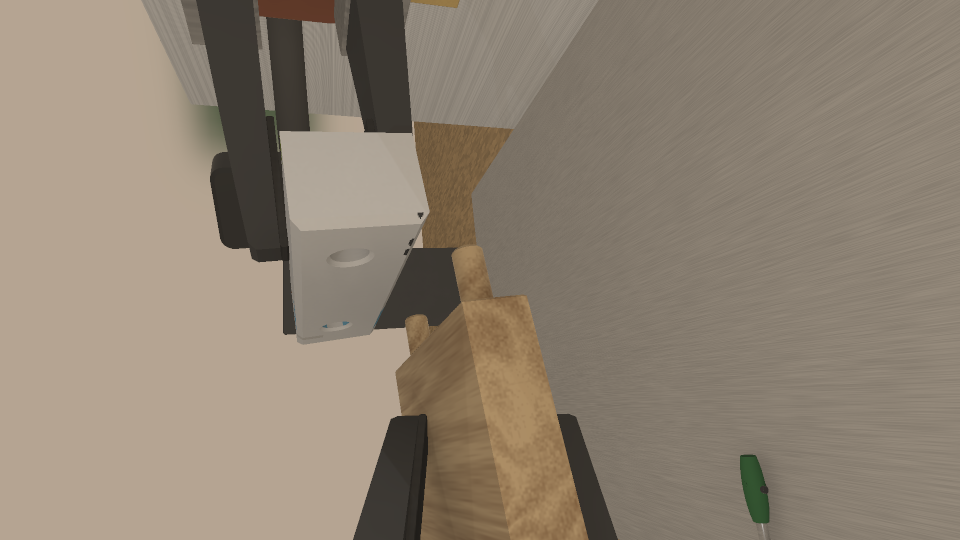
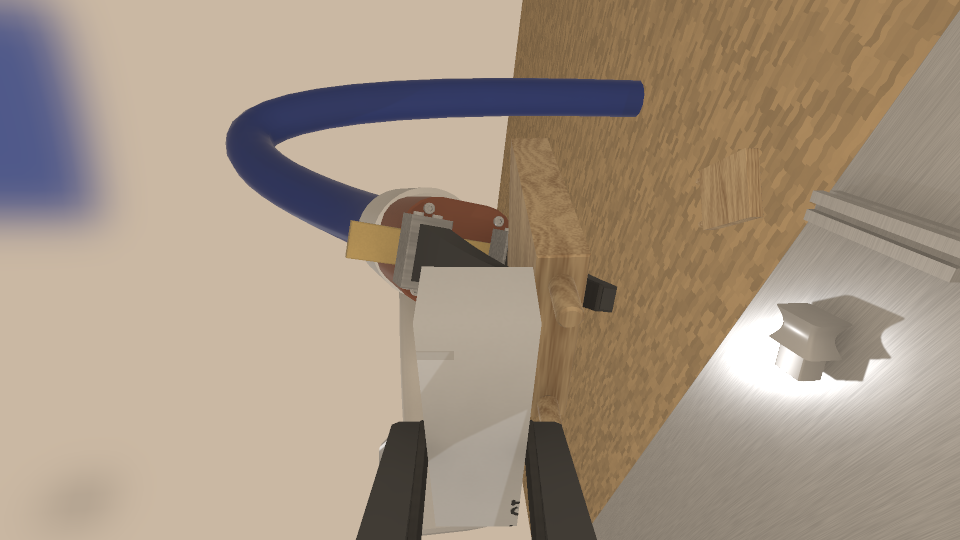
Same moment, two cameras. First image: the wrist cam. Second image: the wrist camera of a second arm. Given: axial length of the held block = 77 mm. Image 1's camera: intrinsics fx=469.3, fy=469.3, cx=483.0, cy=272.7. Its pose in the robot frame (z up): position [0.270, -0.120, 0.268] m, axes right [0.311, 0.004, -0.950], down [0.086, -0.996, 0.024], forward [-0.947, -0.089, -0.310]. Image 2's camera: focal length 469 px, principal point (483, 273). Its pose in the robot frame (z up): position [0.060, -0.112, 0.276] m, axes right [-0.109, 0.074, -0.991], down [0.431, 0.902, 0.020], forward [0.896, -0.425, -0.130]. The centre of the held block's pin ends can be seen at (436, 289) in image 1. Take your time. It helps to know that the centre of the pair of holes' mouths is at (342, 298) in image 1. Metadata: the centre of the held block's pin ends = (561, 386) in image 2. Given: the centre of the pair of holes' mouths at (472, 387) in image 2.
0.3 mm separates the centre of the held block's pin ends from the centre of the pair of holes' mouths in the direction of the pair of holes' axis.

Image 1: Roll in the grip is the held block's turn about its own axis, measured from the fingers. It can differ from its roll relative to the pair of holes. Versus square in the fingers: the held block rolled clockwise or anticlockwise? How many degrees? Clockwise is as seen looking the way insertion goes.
21° clockwise
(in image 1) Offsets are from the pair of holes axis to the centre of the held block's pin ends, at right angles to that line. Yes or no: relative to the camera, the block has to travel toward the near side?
Yes
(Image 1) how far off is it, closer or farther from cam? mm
farther, 4.6 mm
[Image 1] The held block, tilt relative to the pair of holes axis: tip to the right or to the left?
Right
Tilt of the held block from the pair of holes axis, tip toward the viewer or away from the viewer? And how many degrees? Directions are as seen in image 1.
1° away
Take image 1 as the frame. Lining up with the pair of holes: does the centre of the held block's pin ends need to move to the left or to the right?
Left
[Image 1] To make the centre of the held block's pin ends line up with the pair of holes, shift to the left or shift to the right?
Left
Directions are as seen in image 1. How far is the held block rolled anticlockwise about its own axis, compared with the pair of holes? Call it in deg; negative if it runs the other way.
-1
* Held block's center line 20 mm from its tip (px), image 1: (453, 377)
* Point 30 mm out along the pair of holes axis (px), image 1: (364, 448)
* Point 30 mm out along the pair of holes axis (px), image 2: (473, 301)
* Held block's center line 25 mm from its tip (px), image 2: (545, 312)
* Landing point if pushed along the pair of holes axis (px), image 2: (561, 387)
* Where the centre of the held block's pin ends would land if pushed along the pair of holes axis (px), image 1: (436, 288)
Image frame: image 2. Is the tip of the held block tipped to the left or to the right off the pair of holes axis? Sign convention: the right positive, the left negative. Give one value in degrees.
2
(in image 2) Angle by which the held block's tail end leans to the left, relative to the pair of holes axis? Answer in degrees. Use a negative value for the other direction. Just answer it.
2
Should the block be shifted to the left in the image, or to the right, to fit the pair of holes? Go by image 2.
It should be shifted to the left.
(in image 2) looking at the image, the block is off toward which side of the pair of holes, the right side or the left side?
the right side
